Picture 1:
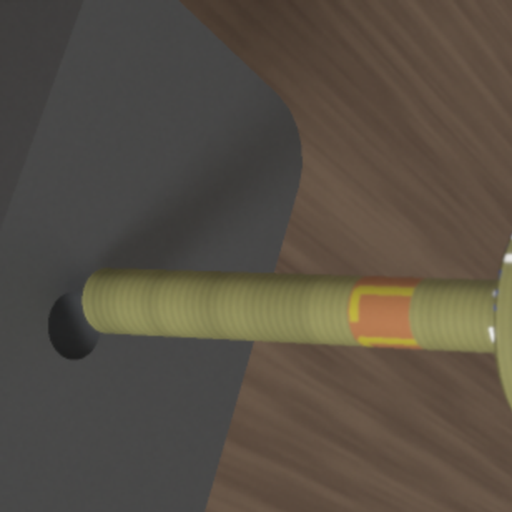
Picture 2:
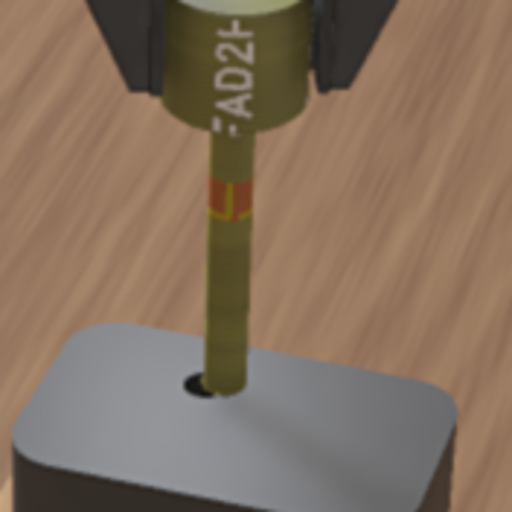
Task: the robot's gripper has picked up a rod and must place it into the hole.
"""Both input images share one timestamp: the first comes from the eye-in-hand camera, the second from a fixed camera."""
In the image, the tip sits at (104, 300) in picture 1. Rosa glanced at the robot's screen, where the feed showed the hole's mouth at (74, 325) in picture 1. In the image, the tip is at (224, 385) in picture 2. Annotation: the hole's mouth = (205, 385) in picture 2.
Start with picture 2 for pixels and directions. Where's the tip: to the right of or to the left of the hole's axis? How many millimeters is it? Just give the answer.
Right, 2.3 mm
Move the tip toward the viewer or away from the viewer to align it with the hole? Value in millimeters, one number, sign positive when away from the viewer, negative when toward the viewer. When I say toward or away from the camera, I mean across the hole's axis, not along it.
1.6
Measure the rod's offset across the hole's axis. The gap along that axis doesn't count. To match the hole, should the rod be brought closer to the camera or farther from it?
Farther
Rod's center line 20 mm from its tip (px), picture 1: (313, 308)
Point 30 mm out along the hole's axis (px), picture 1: (400, 341)
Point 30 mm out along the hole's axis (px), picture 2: (211, 171)
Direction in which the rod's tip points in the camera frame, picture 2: [-0.07, 0.85, 0.53]
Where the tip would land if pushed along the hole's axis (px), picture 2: (224, 393)
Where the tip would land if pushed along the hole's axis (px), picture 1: (92, 300)
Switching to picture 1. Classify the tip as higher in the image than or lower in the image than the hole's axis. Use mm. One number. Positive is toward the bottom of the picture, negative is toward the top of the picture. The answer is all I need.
-2.1
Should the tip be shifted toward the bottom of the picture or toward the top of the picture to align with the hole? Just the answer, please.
Down
